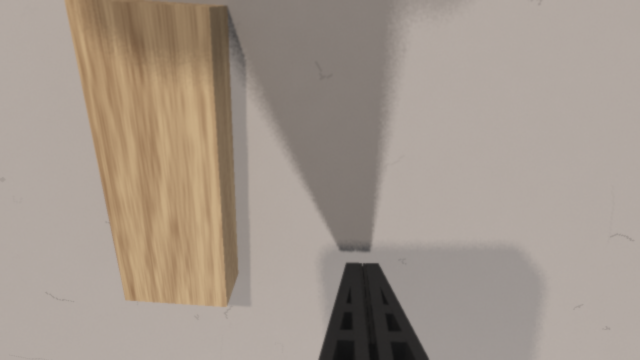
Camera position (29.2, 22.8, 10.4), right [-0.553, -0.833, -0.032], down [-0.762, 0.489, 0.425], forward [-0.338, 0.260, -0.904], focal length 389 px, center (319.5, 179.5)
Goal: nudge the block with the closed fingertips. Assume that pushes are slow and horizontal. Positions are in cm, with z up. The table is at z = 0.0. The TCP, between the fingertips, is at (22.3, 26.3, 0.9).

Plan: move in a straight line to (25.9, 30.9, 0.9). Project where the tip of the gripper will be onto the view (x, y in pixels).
(170, 260)

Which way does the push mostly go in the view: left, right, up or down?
left

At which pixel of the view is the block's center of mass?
(171, 167)

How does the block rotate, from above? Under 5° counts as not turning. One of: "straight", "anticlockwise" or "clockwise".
clockwise

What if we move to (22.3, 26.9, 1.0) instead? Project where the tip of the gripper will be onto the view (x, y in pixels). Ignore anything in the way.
(345, 286)

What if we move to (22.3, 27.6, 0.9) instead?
(323, 294)

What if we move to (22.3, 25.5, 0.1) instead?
(380, 248)

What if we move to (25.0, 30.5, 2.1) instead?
(182, 302)
